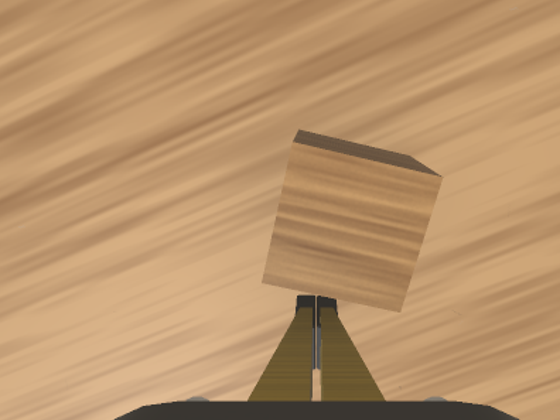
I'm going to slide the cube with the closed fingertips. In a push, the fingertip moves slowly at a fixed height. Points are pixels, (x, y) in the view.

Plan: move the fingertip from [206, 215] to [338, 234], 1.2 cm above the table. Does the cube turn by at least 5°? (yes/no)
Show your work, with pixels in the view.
In the view, it goes mostly right.
The center of mass is at [344, 211]. Projected to the push's height, it's at [343, 207].
The push's line passes below the center of mass.
Pushing right, below the center of mass, turns it counterclockwise.
Answer: yes
